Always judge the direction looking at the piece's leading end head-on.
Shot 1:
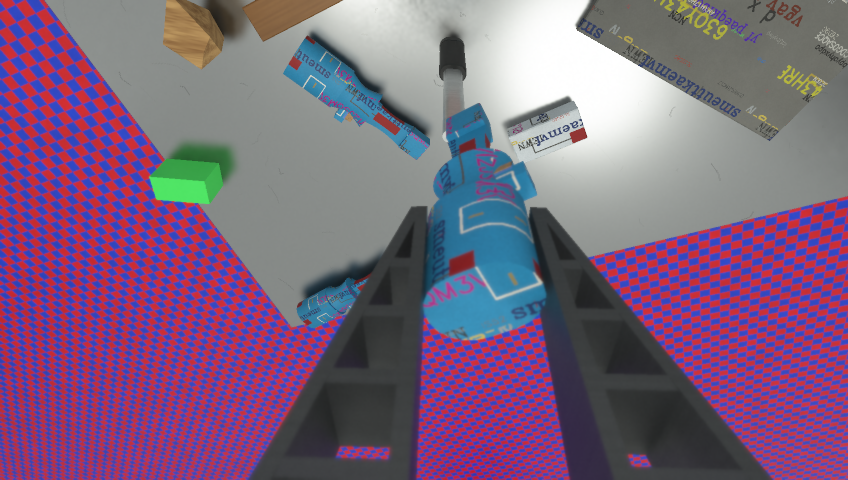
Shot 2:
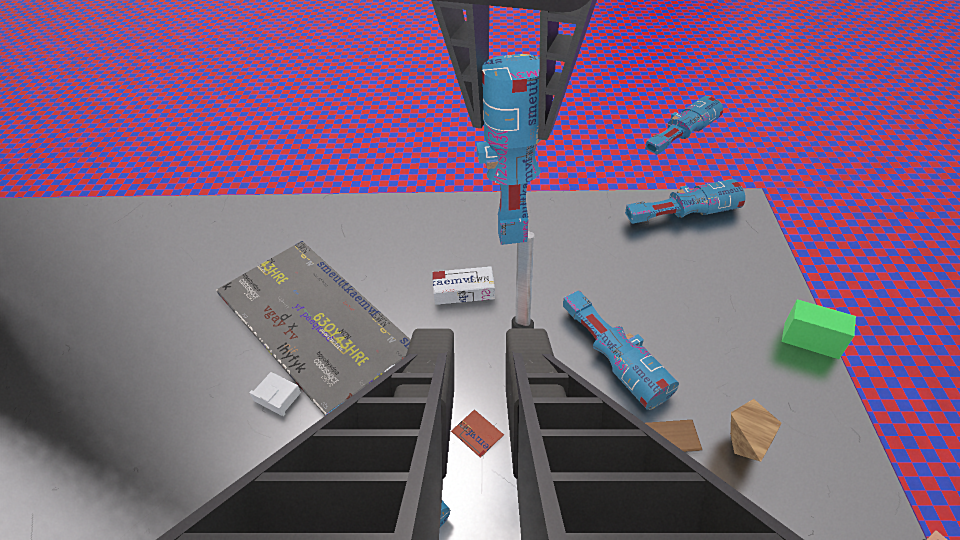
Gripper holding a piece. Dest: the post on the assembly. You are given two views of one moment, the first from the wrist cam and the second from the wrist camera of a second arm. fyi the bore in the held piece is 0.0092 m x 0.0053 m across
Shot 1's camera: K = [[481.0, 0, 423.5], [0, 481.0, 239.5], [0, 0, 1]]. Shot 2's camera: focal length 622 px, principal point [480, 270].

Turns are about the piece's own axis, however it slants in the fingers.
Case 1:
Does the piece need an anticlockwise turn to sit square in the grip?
yes

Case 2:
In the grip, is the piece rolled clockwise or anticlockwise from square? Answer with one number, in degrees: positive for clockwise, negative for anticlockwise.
+28
